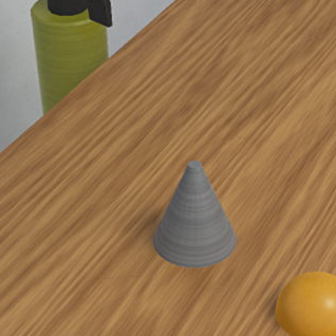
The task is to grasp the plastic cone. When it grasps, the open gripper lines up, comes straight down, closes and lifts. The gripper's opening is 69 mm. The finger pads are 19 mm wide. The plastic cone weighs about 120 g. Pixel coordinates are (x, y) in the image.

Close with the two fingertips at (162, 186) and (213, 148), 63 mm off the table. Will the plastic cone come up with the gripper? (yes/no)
no
